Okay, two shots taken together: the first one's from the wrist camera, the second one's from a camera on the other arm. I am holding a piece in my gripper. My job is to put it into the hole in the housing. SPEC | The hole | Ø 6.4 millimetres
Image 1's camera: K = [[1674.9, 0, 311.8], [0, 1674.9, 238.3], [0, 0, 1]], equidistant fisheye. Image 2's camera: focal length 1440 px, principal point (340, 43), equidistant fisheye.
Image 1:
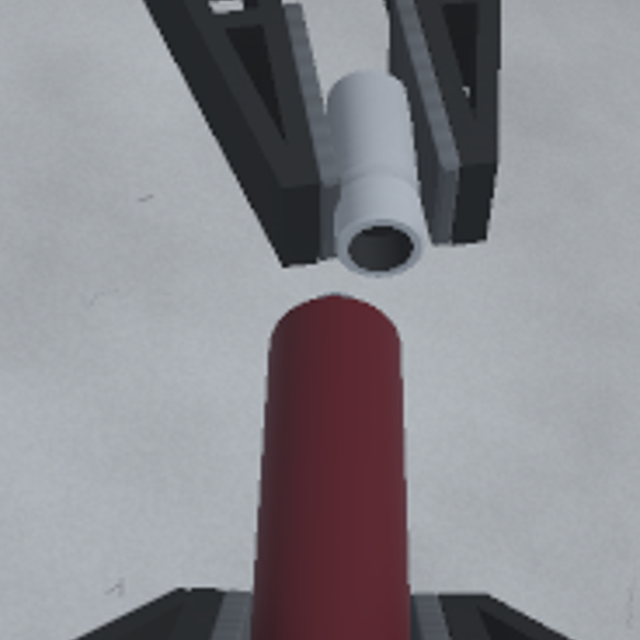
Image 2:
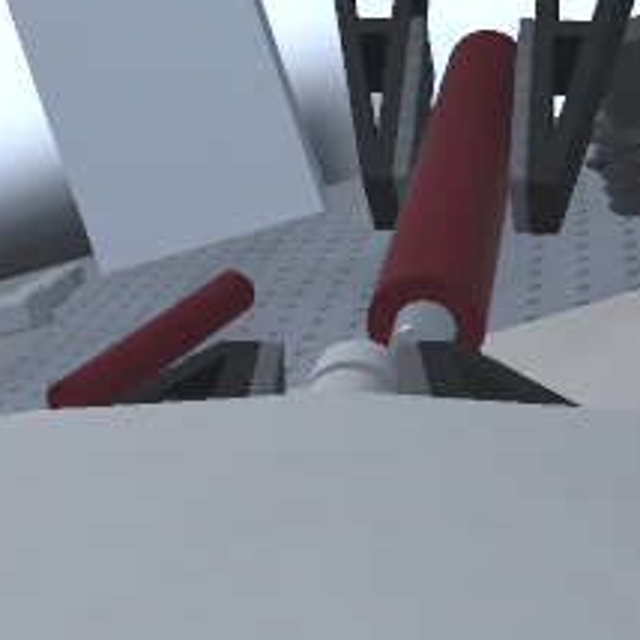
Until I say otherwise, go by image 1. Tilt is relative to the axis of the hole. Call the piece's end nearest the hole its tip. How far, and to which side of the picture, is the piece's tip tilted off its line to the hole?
2° to the right

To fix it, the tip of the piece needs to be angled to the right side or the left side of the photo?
It needs to be angled to the left side.

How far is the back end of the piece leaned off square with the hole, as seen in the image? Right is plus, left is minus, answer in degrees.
-2°

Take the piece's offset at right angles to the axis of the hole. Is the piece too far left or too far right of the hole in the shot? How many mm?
Left, 5 mm

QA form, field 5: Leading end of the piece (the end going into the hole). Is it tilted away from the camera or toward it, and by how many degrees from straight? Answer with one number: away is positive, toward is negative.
11°

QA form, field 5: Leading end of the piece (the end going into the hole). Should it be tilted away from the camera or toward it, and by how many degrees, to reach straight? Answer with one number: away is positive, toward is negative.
-11°
